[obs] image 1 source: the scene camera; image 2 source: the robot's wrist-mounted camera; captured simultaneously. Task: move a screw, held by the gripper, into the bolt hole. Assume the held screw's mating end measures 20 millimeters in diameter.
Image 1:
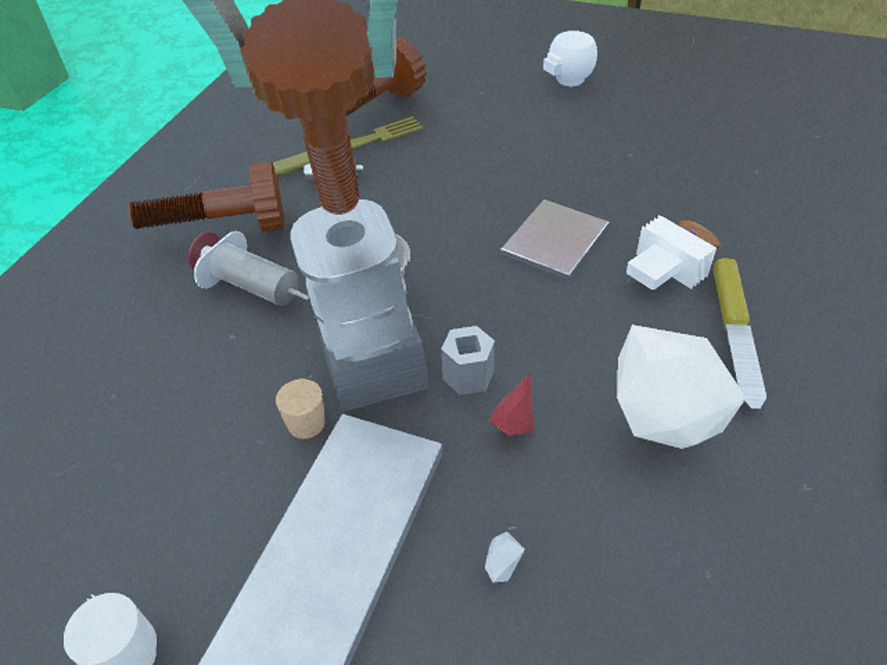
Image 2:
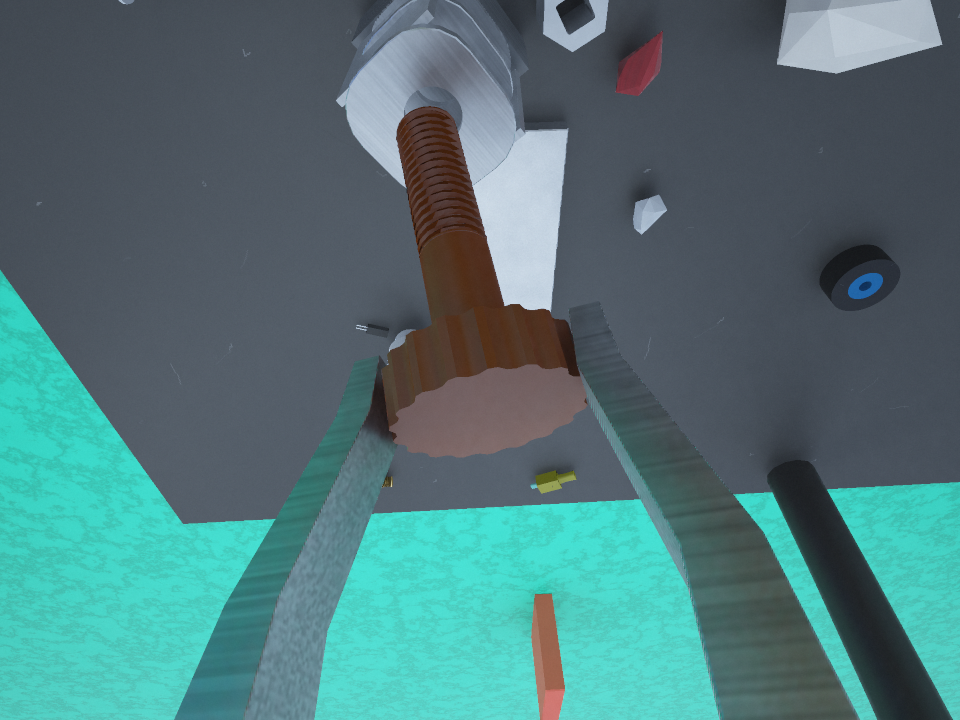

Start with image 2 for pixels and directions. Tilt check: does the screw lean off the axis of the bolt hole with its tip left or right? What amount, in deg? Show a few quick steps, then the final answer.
Tip at (426, 131)
50 mm back along its center line: (453, 251)
If it were straight, that would be at (412, 218)
The difference has a component of 46.6 px right
At about 3.75 px/mm, that's 46.6 / 3.75 = 12.4 mm
Its back end leans asin(12.4 / 50) = 14° that way, so its tip points left
Answer: left, 14°
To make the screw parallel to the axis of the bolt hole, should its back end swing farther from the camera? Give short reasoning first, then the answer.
Tip at (426, 131)
50 mm back along its center line: (453, 251)
If it were straight, that would be at (412, 218)
The difference has a component of 30.8 px farther from the camera
At about 3.16 px/mm, that's 30.8 / 3.16 = 9.7 mm
Its back end leans asin(9.7 / 50) = 11° that way, so its tip points closer to the camera
Answer: no
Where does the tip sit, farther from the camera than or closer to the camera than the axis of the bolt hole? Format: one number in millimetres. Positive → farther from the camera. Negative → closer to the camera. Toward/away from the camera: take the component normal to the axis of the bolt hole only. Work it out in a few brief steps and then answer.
Image 2: tip at (426, 131), bolt hole at (433, 116)
Image 1: tip at (339, 198), bolt hole at (345, 233)
Let g be the gap along the axis, d the offset away from image 2's camera, and s the offset to the right in image 2
s ≈ -1.5 mm
In image 2 it looks 4.7 mm out along the axis: 0.4 g + 0.91 d + 0.01 s = 4.7
In image 1 it looks 17.1 mm out along the axis: 0.77 g - 0.43 d - 0.47 s = 17.1
Solving: g = 19.4 mm, d = -3.4 mm
Answer: -3.4
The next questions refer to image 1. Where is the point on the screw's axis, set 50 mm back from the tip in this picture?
(325, 132)
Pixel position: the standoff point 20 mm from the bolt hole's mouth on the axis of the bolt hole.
(337, 202)
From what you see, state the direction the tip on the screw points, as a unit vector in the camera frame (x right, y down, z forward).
[-0.01, 0.41, 0.91]
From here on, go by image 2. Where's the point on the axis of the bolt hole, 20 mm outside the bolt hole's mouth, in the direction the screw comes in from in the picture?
(429, 143)
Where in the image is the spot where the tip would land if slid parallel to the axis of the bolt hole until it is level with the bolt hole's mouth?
(430, 106)
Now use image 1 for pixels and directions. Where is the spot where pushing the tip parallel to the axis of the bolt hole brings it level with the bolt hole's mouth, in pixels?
(347, 228)
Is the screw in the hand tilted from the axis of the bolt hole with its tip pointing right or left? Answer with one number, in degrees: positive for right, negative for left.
-1
